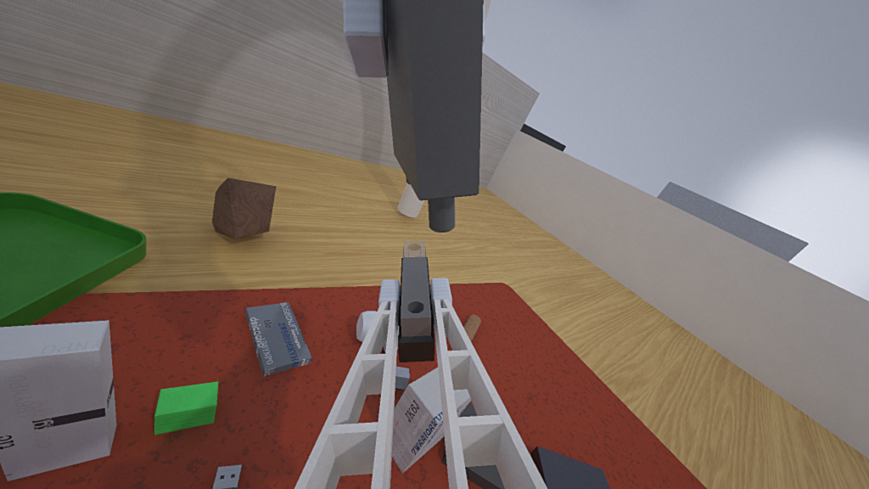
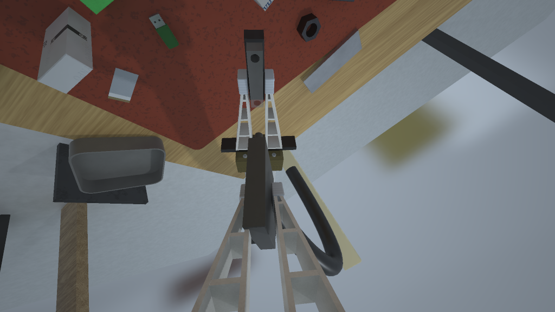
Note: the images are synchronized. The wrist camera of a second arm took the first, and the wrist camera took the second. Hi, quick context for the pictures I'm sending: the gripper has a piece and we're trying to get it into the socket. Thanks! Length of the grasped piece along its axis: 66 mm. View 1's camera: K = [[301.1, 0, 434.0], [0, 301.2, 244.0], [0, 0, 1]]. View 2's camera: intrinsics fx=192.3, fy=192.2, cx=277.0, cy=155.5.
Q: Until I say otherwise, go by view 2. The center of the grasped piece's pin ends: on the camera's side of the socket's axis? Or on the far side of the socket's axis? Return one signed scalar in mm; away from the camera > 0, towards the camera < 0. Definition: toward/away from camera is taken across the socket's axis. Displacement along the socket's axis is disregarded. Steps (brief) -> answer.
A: View 2: leading end at (263, 152), socket at (256, 83)
View 1: leading end at (425, 200), socket at (414, 273)
Let g be the gap along the axis, d the offset away from view 2's camera, and s the offset to the right in view 2
s ≈ 3.1 mm
In view 2 it looks 51.4 mm out along the axis: 0.65 g + 0.76 d - 0.01 s = 51.4
In view 1 it looks 19.7 mm out along the axis: 0.8 g - 0.6 d = 19.7
Solving: g = 45.9 mm, d = 28.4 mm
Answer: +28.4
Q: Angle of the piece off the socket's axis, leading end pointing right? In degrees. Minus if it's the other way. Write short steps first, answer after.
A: Leading end at (263, 152)
50 mm back along its center line: (262, 213)
If it were straight, that would be at (266, 216)
The difference has a component of 3.6 px left
At about 1.52 px/mm, that's 3.6 / 1.52 = 2.4 mm
Its back end leans asin(2.4 / 50) = 3° that way, so its leading end points right
Answer: +3
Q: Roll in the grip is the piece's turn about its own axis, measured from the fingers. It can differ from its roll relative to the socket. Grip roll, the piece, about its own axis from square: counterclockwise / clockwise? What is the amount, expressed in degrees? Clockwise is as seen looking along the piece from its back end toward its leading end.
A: 7 degrees counterclockwise
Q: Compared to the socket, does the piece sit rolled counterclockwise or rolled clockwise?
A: Counterclockwise
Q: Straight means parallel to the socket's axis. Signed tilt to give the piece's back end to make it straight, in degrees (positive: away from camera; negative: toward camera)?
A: +7°
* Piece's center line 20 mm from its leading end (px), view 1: (421, 122)
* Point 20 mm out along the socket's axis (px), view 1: (414, 232)
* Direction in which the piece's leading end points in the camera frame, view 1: [0.04, 0.90, 0.42]
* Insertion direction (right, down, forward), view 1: [-0.02, 0.85, 0.52]
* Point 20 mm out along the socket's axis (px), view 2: (256, 102)
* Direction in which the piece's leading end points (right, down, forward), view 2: [-0.04, -0.81, 0.59]
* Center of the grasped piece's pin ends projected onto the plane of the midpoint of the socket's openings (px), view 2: (260, 108)
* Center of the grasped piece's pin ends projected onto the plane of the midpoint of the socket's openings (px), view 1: (425, 321)
